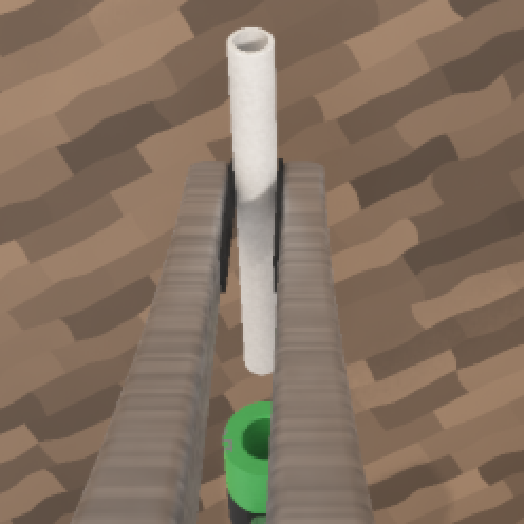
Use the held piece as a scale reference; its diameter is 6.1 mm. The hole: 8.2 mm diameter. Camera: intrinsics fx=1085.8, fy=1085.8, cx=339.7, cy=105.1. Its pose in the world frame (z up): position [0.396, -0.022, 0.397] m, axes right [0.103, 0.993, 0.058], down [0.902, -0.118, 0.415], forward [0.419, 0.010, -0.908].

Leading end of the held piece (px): [262, 359]

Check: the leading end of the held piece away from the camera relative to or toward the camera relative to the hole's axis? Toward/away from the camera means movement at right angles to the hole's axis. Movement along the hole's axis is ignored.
Away
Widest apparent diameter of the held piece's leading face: 36 px
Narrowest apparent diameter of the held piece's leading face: 30 px
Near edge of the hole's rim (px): [266, 458]
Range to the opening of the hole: 20.0 cm
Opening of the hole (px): [265, 437]

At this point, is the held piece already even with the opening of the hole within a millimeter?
No

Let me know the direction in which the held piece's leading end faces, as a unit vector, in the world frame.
[0.96, -0.11, -0.27]
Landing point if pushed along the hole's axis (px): [265, 423]
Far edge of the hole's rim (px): [264, 417]

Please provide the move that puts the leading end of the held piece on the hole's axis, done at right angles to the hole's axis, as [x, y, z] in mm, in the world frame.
[0.8, 0.0, 2.7]
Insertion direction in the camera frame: [-0.02, 0.76, 0.65]
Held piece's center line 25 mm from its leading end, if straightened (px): [258, 258]
